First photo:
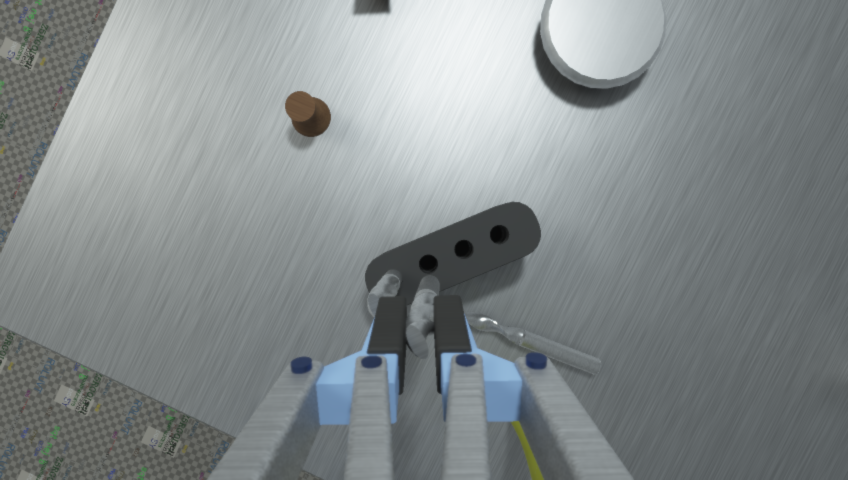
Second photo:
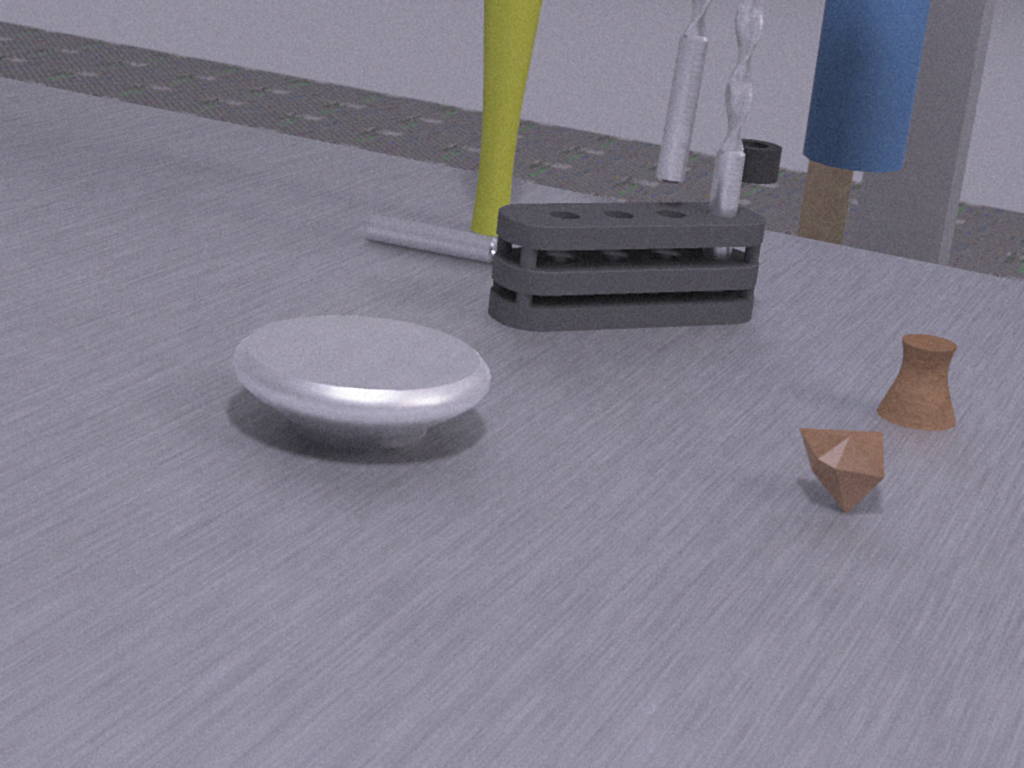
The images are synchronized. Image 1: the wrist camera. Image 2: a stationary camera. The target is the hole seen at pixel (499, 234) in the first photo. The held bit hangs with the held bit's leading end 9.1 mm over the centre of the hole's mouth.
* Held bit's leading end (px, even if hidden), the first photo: [429, 284]
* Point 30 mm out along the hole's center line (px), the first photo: [510, 235]
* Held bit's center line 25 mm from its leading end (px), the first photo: [428, 292]
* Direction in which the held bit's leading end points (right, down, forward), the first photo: [0.04, -0.04, 1.00]
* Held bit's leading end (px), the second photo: [669, 180]
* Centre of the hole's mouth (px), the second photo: [564, 215]
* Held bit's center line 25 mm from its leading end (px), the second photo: [682, 105]
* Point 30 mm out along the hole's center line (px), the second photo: [575, 122]
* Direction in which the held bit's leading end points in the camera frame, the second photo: [-0.14, 0.94, 0.31]
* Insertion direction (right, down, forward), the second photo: [-0.10, 0.94, 0.32]
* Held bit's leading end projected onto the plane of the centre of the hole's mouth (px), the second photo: [666, 207]
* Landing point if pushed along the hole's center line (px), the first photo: [429, 282]
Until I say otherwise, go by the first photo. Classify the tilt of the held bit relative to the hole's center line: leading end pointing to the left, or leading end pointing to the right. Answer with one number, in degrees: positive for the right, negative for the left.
2
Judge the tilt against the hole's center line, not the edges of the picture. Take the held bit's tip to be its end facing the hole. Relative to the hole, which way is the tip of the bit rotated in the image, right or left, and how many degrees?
Right, 2 degrees
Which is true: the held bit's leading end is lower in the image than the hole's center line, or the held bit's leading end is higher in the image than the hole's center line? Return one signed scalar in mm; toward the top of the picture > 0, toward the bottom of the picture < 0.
-24
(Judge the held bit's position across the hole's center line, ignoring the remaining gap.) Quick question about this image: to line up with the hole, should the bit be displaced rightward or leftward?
It should be displaced rightward.
